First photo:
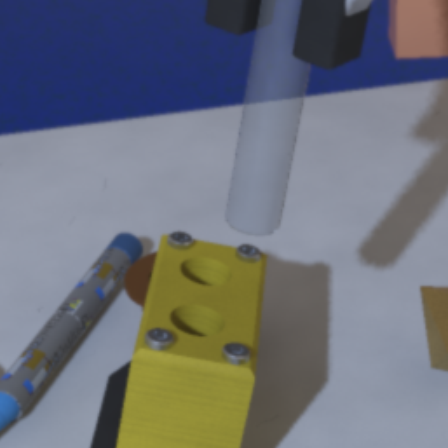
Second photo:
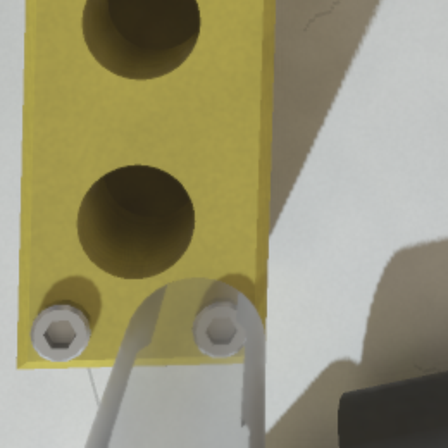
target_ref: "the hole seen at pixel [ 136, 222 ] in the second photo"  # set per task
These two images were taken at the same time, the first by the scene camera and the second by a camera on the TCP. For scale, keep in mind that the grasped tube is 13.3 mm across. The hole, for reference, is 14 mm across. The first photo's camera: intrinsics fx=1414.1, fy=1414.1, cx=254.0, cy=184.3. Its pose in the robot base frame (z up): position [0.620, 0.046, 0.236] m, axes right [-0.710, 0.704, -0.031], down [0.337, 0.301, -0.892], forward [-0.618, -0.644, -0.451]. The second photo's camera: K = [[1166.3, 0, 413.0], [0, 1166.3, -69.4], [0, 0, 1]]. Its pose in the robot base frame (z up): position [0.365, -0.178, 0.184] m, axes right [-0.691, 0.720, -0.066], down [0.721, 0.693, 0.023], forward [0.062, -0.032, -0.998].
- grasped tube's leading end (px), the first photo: (252, 223)
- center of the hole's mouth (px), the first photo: (197, 320)
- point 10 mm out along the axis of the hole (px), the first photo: (204, 286)
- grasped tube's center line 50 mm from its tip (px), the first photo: (287, 27)
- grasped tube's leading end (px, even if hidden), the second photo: (195, 344)
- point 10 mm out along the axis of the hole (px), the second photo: (128, 246)
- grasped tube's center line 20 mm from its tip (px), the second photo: (179, 434)
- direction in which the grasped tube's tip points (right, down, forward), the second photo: [-0.12, 0.00, 0.99]
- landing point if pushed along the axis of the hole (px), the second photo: (205, 245)
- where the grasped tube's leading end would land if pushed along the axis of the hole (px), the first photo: (229, 332)
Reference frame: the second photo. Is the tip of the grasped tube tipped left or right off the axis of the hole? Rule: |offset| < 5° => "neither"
neither
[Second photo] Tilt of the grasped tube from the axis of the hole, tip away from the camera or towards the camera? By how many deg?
away, 1°
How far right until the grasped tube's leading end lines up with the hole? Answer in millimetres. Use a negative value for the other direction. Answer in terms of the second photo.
-9
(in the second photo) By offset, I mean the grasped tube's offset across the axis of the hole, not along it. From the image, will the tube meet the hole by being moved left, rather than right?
Yes
